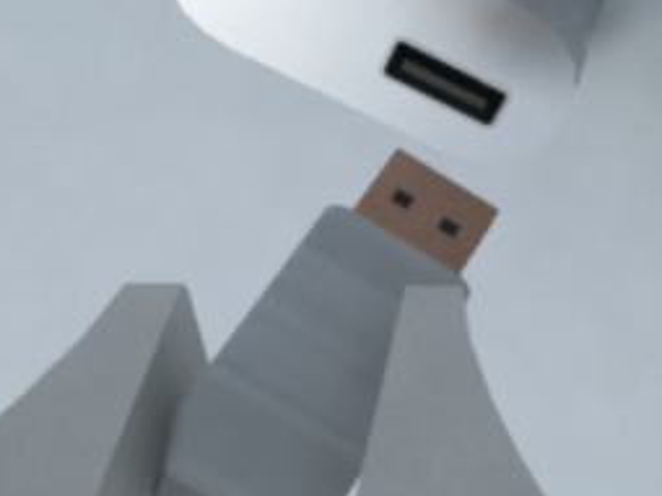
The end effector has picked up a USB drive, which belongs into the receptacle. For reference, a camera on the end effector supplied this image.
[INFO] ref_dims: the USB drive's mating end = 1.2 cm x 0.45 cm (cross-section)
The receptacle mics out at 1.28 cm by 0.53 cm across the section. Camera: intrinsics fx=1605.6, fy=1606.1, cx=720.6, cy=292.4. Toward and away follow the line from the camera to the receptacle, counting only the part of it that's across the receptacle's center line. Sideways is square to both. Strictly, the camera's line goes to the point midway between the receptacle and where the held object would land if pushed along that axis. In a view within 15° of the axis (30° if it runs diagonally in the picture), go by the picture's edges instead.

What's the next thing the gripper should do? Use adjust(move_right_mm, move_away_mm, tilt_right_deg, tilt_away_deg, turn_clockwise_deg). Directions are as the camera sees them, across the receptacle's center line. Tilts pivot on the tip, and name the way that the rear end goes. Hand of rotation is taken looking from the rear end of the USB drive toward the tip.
adjust(-3.9, -1.8, 9, -6, 1)

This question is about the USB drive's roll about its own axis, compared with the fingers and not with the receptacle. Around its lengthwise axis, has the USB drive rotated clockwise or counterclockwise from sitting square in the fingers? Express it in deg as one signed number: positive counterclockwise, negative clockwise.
-27
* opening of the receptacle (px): [445, 83]
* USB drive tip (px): [443, 189]
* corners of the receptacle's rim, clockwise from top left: [398, 38], [508, 94], [489, 127], [381, 73]
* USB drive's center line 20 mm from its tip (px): [352, 324]
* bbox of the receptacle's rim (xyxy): [381, 38, 508, 127]
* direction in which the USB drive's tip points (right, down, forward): [0.31, -0.67, 0.67]

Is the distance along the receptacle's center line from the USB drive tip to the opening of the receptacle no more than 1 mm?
no
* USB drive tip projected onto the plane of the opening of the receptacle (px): [474, 110]
